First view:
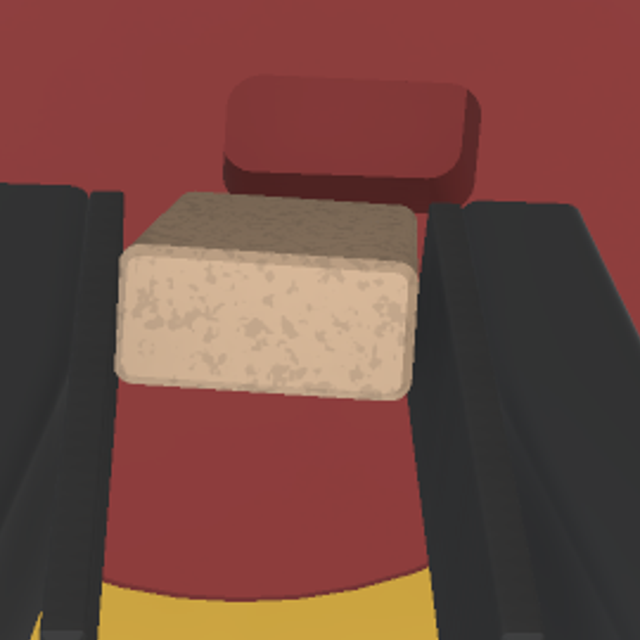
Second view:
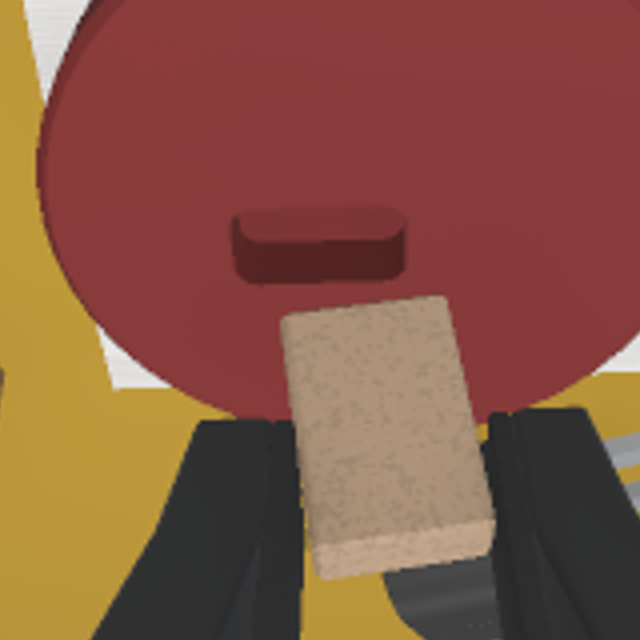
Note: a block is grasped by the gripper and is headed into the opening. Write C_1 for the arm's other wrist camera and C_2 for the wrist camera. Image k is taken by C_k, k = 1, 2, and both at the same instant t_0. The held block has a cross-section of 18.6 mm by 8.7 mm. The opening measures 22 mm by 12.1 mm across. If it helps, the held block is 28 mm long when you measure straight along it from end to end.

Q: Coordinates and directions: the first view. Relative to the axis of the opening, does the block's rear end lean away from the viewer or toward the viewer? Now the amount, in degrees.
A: Toward, 15.6 degrees

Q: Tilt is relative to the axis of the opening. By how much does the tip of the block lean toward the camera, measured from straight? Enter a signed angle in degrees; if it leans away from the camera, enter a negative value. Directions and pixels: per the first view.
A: -15.6°

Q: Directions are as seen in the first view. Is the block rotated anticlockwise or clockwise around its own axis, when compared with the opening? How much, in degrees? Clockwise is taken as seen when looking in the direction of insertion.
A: 0.0 degrees

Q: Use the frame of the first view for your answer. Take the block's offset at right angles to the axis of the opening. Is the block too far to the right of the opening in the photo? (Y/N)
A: N

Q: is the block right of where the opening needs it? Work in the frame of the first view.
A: no

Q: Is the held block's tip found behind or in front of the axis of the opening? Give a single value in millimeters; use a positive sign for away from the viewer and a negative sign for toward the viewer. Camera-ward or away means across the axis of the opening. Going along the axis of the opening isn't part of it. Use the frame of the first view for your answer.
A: 1.4

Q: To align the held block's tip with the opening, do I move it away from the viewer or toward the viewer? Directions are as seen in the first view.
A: Toward

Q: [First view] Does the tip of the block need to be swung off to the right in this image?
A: No.

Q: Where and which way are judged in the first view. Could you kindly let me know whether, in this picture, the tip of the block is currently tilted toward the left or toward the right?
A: The tip is tilted toward the right.
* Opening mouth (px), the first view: (352, 145)
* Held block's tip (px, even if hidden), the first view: (294, 253)
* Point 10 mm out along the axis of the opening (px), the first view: (361, 188)
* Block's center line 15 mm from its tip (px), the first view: (280, 287)
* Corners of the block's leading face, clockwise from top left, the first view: (185, 197), (409, 213), (402, 309), (179, 293)
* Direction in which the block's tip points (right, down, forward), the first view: [0.00, -0.04, 1.00]
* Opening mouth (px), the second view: (318, 246)
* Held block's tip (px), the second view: (363, 322)
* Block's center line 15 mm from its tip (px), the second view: (384, 439)
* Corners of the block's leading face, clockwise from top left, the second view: (284, 314), (440, 293), (438, 330), (289, 349)
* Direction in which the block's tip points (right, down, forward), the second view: [-0.20, -0.83, 0.53]
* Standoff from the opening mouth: 17.3 mm
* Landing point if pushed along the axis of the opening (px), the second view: (363, 227)
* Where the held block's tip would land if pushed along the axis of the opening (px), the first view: (284, 173)

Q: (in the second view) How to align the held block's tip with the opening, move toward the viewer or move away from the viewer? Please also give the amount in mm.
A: Away, 3.1 mm

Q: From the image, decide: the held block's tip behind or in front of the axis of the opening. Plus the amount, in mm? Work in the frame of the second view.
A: In front, 3.1 mm

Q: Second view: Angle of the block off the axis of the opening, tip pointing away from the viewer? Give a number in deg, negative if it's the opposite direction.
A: -14.0

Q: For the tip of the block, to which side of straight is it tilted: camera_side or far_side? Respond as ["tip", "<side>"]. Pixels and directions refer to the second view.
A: ["tip", "camera_side"]
